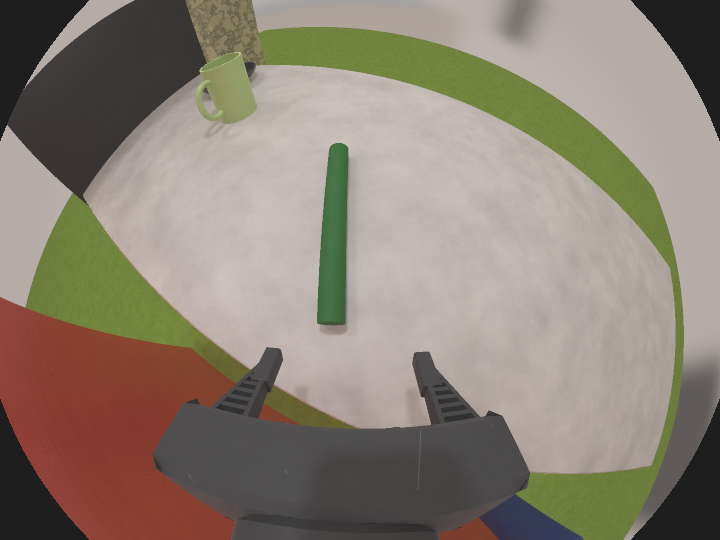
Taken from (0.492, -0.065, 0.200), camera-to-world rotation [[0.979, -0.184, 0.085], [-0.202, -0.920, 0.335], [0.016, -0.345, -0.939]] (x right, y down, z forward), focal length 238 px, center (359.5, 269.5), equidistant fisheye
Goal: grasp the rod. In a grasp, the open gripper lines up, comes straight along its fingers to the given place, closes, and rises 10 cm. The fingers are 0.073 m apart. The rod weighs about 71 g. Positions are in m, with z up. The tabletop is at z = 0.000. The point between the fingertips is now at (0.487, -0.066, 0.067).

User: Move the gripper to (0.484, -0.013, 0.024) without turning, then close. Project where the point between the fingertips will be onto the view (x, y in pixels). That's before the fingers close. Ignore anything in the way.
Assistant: (331, 288)

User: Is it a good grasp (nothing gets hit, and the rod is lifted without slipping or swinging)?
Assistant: No.
